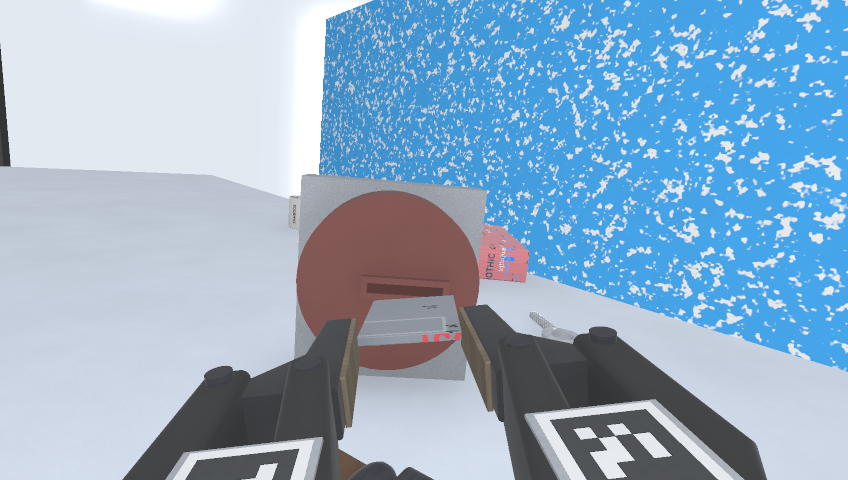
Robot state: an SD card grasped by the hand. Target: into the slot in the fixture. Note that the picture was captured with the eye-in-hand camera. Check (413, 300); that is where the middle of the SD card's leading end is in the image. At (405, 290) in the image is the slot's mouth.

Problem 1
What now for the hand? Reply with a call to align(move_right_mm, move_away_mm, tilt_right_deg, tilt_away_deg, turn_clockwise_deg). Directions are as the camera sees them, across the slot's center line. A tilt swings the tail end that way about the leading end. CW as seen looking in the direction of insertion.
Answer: align(-2.1, 0.4, 5, 5, 10)
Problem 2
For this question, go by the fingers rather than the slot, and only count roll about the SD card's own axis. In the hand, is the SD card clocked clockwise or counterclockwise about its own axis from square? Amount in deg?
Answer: 1° clockwise
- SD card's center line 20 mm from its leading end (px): (411, 322)
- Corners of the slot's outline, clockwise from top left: (367, 282), (443, 288), (442, 297), (366, 292)
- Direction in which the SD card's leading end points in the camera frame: [0.04, -0.13, 0.99]
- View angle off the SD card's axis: 16°
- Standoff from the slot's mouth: 12.6 mm
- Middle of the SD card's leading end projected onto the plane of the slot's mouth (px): (411, 288)
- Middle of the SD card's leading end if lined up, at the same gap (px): (406, 303)
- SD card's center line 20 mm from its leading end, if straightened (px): (418, 327)
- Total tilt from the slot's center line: 7°
